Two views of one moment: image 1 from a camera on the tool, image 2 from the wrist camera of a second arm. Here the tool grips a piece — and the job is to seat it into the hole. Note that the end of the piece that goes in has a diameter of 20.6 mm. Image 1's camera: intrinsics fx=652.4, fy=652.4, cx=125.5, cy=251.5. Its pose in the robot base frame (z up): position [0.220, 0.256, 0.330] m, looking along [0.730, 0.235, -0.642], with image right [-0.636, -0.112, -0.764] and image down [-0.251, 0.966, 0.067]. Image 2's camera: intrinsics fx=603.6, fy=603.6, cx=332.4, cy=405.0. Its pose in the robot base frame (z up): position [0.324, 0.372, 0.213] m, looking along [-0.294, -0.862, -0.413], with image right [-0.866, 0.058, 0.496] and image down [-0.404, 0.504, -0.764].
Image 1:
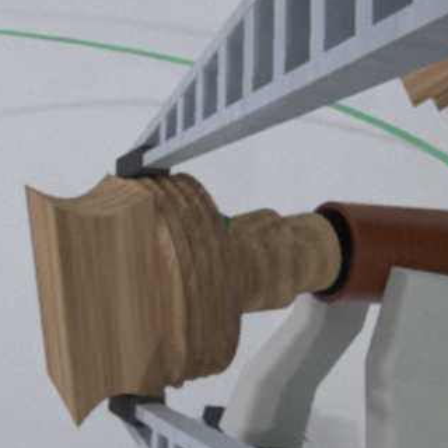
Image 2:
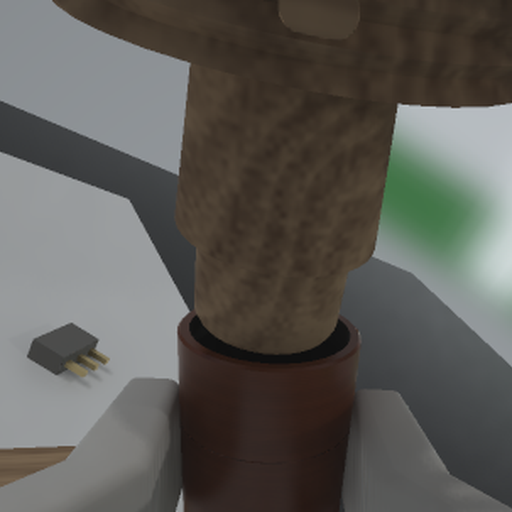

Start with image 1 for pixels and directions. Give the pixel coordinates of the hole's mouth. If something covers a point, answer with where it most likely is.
x=325, y=252

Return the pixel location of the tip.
x=316, y=250

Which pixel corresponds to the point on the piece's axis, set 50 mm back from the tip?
x=137, y=284

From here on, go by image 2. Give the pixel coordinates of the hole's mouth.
x=271, y=328

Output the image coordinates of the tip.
x=266, y=313

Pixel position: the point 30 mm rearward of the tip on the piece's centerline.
x=295, y=89

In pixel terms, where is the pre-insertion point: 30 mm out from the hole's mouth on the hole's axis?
x=282, y=100

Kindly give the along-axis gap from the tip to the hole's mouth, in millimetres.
2.2 mm

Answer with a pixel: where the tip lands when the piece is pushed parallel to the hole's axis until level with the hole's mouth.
x=265, y=327

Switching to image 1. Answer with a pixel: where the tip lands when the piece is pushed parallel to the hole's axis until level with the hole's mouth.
x=324, y=250

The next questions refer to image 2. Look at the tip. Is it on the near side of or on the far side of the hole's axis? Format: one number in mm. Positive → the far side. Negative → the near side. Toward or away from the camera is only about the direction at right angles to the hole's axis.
0.2

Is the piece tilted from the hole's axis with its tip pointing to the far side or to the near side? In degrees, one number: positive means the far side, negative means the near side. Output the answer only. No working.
11

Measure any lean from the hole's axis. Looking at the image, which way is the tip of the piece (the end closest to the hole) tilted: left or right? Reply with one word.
left

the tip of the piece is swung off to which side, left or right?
left
